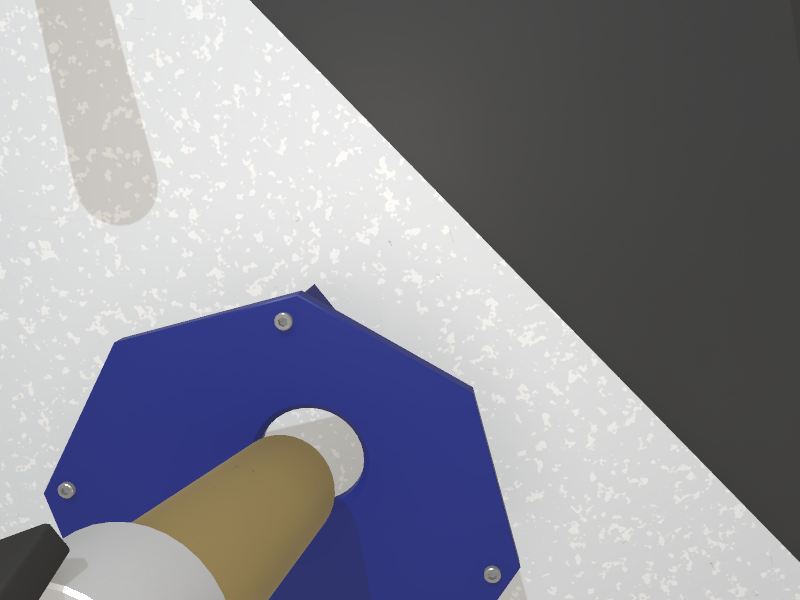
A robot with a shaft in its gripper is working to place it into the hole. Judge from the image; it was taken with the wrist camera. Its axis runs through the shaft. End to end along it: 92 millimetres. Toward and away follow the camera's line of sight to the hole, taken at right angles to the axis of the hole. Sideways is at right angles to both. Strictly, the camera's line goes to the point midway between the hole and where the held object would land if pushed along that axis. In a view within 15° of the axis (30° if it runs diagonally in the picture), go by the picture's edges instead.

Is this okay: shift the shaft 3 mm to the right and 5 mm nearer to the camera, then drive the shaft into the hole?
No. Swing the shaft's rear end 9° to the right and 8° further from the camera, pivoting on its tip. Then make that move, and push it straight in.
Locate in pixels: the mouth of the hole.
(310,460)
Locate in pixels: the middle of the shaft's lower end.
(282,488)
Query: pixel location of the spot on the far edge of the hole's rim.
(288,503)
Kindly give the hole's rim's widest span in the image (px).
107 px
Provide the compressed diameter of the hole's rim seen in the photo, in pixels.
96 px
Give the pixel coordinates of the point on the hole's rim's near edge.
(331,416)
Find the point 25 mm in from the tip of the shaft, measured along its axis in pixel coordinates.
(245,523)
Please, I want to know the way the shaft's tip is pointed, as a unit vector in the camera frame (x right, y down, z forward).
[0.16, -0.03, 0.99]
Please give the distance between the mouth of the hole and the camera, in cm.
19.0 cm
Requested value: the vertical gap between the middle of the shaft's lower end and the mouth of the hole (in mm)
12 mm
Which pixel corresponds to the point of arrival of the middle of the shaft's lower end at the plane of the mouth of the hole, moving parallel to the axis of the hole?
(292,468)
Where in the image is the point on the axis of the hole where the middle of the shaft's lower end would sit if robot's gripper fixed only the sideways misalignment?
(300,480)
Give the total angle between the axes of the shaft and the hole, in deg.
12°
